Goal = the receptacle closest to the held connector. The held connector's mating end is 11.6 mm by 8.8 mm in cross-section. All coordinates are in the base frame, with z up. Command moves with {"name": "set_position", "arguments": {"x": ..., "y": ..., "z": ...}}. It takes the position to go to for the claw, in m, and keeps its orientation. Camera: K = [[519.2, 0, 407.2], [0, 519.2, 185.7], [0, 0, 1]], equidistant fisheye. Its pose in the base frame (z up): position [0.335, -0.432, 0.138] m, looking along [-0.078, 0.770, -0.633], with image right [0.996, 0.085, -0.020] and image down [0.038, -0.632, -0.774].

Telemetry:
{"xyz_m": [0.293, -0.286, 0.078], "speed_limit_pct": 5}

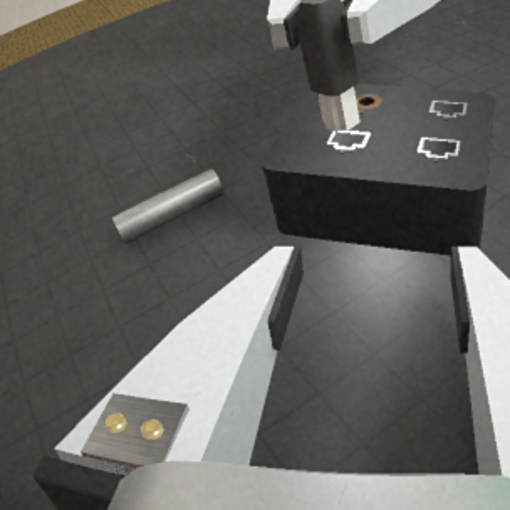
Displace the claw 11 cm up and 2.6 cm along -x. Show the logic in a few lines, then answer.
Now at [0.293, -0.286, 0.078]
Move by [-0.026, 0.000, 0.110]
x: 0.293 - 0.026 = 0.267
y: -0.286 + 0.000 = -0.286
z: 0.078 + 0.110 = 0.188
=> {"name": "set_position", "arguments": {"x": 0.267, "y": -0.286, "z": 0.188}}

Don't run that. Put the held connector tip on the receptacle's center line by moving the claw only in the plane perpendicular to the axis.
{"name": "set_position", "arguments": {"x": 0.294, "y": -0.282, "z": 0.078}}
